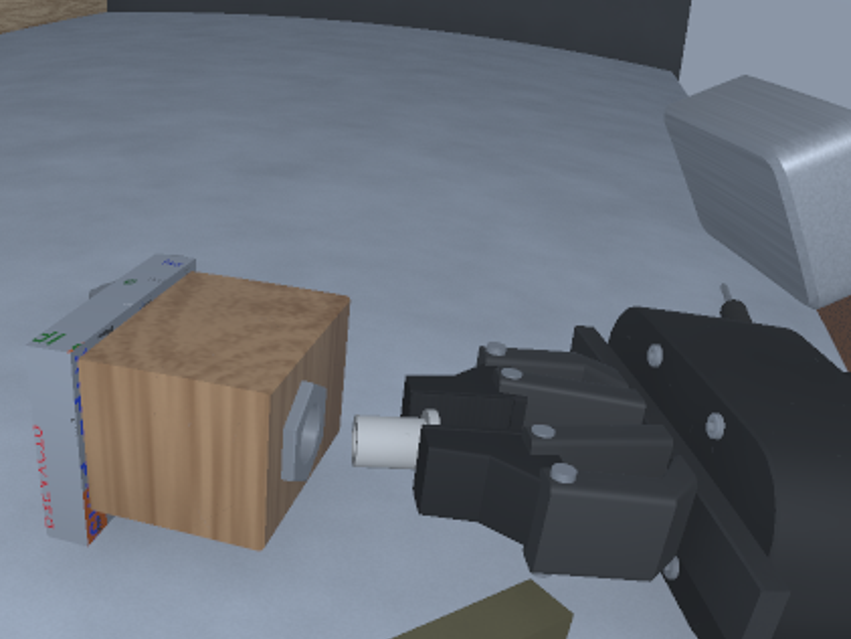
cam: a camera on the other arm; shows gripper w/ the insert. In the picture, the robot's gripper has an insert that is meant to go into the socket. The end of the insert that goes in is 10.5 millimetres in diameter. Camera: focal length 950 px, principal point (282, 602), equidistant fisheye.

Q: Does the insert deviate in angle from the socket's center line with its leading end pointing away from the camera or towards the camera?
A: Towards

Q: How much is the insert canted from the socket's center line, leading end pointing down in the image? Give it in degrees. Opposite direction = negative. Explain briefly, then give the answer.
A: Leading end at (354, 440)
10 mm back along its center line: (403, 443)
If it were straight, that would be at (402, 451)
The difference has a component of 8.6 px up in the image
At about 5.0 px/mm, that's 8.6 / 5.0 = 1.7 mm
Its tail end leans asin(1.7 / 10) = 10° that way, so its leading end points down in the image
=> 10

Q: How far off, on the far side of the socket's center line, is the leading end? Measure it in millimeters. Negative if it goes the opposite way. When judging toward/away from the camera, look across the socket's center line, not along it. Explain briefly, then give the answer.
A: Leading end at (354, 440), socket at (310, 433)
Gap along the axis ≈ 9.0 mm
Pushed straight in, it lands at (311, 431)
Its miss has a component of 0.8 px away from the camera
Scale that way ≈ 1.23 px/mm
Offset = 0.8 / 1.23 = 0.7 mm
=> 0.7

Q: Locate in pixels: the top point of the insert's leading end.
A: (355, 414)

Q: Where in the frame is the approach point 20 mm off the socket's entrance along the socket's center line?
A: (406, 454)

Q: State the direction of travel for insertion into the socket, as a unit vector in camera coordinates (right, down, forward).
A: [-0.94, -0.25, 0.24]

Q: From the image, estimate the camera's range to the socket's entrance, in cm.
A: 19.2 cm
